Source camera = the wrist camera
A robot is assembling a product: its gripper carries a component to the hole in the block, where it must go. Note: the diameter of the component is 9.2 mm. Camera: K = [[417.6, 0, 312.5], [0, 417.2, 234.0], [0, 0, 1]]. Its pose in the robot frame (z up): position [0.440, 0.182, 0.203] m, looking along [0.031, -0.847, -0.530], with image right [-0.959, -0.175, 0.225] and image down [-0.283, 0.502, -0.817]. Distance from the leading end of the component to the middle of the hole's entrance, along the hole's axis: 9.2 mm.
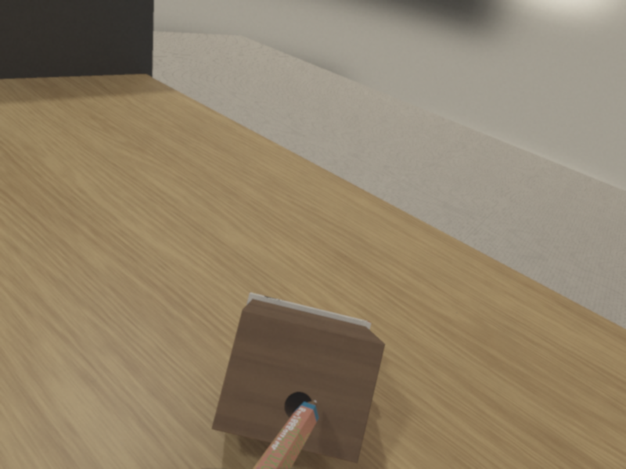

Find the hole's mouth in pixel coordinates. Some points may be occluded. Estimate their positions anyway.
(298, 406)
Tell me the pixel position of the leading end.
(315, 401)
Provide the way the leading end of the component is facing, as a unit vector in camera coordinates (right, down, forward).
[0.22, 0.06, 0.97]
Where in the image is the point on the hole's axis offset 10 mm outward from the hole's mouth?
(299, 414)
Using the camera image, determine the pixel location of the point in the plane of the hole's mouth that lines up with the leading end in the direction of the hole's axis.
(314, 394)
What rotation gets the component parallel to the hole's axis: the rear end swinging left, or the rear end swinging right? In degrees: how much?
Right, 16°
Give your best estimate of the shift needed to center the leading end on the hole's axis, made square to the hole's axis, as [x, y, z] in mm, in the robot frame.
[5.0, 4.1, -5.2]
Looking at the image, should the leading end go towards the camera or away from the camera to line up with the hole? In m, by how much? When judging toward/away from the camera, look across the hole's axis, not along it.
Away, 0.0042 m
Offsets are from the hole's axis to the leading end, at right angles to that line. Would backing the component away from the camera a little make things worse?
No
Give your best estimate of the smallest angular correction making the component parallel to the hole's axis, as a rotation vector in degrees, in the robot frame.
[5, -9, 12]
